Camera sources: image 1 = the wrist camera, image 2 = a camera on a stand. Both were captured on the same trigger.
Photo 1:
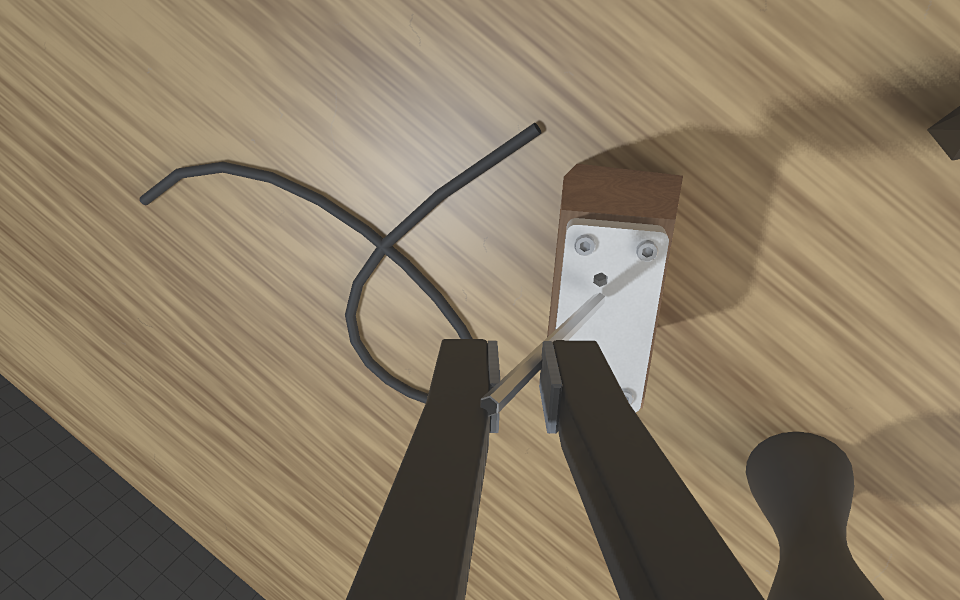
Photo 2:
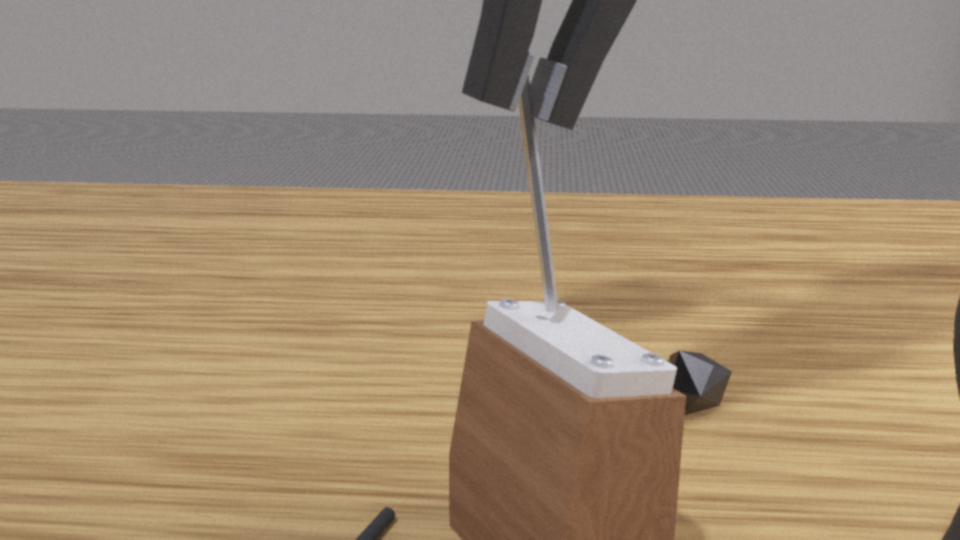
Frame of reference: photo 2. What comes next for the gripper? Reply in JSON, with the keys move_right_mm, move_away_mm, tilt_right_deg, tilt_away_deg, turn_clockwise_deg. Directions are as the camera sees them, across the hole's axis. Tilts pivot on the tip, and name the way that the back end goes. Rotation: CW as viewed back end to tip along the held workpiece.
{"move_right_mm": -2.6, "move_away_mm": 3.5, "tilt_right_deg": 17, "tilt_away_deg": 3, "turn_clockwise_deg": 1}
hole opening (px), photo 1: [600, 279]
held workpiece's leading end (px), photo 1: [599, 298]
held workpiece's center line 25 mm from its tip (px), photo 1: [576, 320]
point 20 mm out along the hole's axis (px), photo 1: [603, 307]
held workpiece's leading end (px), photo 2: [552, 310]
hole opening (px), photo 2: [541, 317]
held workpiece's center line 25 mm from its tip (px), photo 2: [541, 227]
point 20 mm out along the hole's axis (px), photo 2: [554, 252]
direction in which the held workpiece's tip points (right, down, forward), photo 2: [0.14, 0.96, 0.26]
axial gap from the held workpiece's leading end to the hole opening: 3.6 mm
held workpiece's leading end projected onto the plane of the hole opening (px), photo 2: [550, 322]
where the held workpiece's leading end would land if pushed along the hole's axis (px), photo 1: [598, 293]
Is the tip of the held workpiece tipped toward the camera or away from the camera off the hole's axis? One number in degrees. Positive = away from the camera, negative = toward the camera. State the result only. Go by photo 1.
+11
